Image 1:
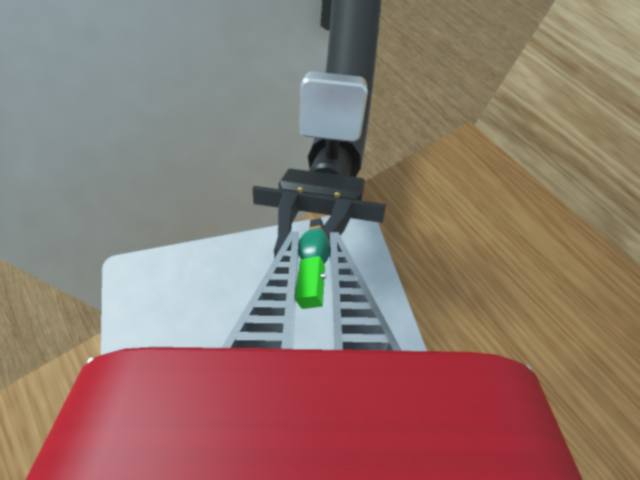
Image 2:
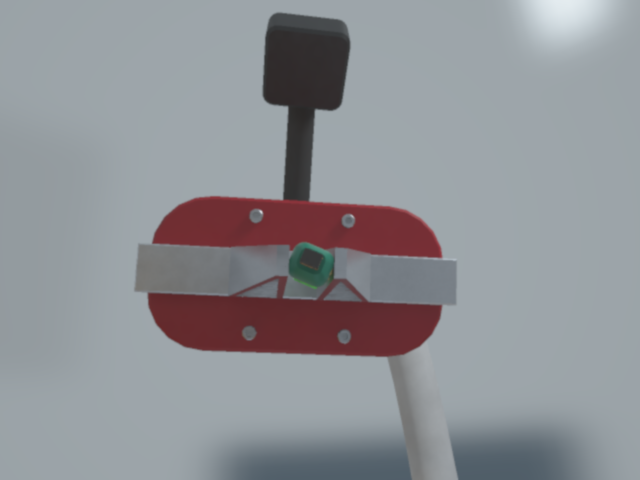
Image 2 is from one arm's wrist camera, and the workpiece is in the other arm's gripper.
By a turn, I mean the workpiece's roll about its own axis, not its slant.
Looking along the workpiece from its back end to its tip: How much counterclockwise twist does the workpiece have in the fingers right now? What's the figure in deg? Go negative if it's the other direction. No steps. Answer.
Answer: 21

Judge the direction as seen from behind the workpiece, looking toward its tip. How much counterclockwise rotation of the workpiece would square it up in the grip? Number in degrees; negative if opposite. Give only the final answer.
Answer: -21
